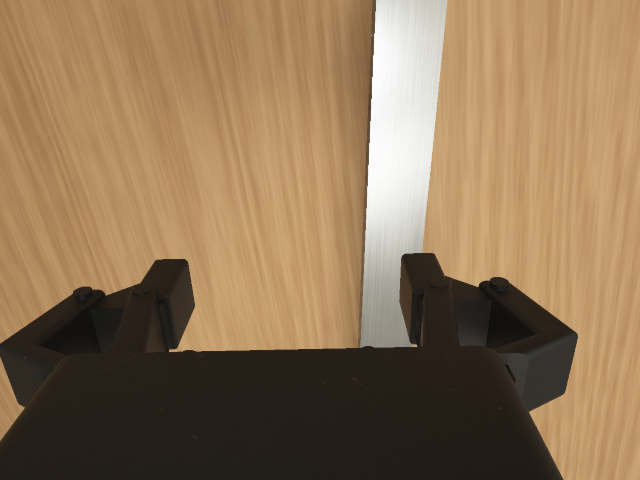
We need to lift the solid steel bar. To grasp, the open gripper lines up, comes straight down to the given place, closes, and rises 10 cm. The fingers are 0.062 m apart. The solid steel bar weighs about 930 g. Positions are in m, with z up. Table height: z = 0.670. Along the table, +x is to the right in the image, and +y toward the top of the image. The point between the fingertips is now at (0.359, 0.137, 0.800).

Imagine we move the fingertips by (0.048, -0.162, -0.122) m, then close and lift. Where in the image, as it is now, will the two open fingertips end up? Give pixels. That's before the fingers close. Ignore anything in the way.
(335, 403) and (429, 401)

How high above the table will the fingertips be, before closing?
0.008 m

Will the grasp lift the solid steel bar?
No

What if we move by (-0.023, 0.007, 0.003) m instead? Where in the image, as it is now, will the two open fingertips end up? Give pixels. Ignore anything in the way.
(108, 268) and (323, 263)

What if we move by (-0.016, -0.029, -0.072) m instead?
(202, 259) and (338, 255)
